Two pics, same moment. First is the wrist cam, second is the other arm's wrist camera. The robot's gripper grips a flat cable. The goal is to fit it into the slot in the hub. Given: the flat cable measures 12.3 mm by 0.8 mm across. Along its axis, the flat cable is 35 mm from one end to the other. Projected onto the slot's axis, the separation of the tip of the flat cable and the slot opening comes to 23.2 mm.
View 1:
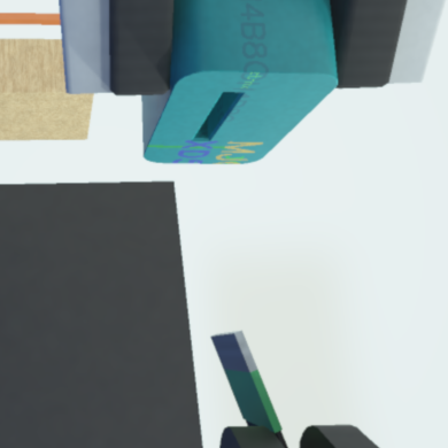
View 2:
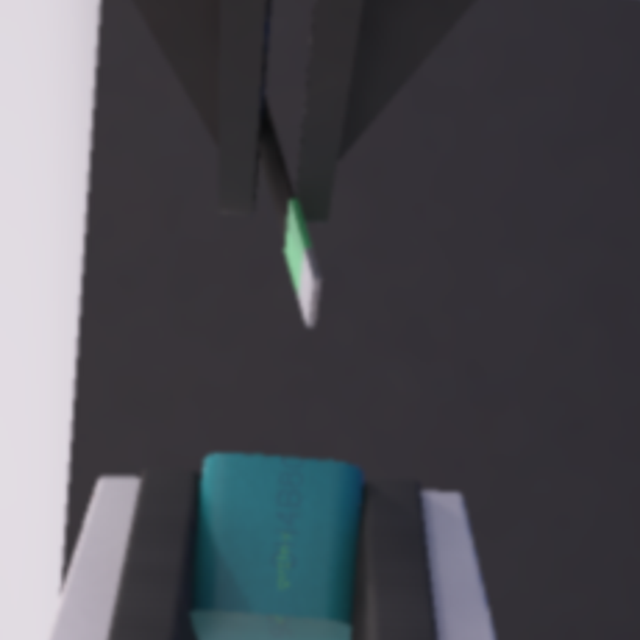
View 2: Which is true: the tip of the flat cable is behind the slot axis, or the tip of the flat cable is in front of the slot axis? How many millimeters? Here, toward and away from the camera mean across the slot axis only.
3.5 mm behind
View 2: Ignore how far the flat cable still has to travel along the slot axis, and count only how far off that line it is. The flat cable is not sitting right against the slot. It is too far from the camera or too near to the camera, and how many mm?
Too far from the camera, by 3.5 mm.
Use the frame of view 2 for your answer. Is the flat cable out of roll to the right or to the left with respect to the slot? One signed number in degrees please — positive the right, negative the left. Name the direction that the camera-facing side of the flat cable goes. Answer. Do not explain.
4
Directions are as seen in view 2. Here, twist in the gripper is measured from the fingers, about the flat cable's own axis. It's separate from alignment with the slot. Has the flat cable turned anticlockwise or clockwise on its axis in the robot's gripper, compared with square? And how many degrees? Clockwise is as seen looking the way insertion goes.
0°
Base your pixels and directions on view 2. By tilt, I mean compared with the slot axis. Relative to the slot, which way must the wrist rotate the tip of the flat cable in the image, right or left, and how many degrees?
Left, 20 degrees
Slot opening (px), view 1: [215, 119]
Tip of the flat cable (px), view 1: [224, 333]
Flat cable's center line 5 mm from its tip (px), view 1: [242, 378]
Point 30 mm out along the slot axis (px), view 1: [230, 400]
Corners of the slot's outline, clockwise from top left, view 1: [223, 93], [241, 93], [208, 140], [193, 140]
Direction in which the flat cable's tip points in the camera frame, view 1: [-0.35, -0.92, 0.17]
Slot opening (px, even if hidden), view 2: [303, 491]
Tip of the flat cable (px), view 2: [314, 304]
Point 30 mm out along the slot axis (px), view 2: [325, 235]
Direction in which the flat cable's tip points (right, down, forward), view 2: [0.26, 0.93, -0.26]
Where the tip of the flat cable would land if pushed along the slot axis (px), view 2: [296, 500]
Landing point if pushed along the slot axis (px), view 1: [213, 131]
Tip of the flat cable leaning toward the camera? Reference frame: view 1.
Yes
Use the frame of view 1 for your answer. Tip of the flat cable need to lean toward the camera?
No
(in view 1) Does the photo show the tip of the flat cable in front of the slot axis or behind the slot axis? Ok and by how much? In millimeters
3.6 mm behind
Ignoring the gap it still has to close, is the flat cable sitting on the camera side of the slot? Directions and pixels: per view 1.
No
